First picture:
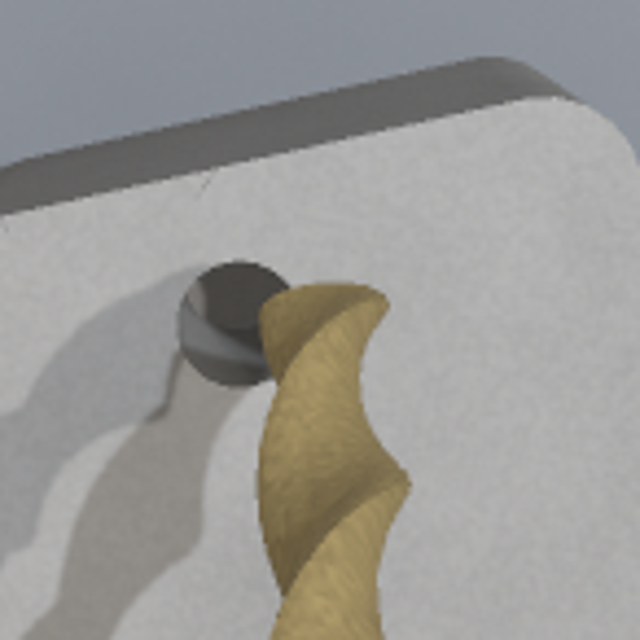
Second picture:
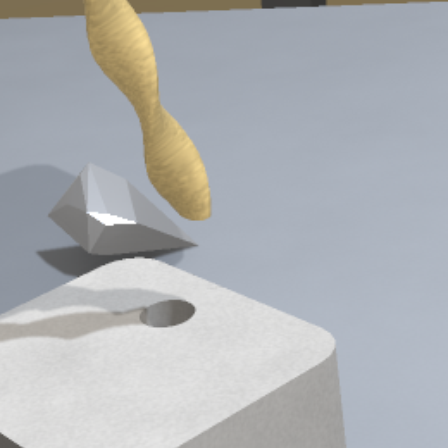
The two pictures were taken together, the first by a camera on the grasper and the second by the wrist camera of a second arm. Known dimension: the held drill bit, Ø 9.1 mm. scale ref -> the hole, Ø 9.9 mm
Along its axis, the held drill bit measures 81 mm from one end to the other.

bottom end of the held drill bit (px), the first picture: (324,309)
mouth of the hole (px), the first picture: (239,324)
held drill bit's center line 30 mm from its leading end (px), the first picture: (338,559)
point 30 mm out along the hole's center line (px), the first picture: (244,431)
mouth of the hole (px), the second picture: (167,313)
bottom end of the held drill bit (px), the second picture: (194,211)
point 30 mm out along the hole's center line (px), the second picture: (140,153)
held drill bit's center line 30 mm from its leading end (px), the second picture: (123,52)
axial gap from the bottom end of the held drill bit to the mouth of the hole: 19.6 mm
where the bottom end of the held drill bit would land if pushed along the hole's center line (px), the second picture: (209,315)
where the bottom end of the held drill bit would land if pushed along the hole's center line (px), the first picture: (312,254)

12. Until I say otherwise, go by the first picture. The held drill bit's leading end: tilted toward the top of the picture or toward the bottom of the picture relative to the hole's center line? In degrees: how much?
up, 14.2 deg

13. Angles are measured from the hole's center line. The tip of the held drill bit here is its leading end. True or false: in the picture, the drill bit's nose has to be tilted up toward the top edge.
False

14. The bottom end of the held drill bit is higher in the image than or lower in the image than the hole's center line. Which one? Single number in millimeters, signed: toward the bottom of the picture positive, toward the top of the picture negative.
-5.5

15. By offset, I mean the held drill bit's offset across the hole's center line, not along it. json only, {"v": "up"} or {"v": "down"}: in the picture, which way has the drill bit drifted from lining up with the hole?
{"v": "up"}

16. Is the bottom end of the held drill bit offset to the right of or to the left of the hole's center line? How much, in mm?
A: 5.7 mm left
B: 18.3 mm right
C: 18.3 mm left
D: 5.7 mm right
D

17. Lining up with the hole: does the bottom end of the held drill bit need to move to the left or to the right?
left

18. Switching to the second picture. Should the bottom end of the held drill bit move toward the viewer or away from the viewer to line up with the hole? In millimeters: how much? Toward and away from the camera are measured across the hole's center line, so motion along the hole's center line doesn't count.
away, 3.1 mm

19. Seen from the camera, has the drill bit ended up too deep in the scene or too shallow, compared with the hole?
Too shallow
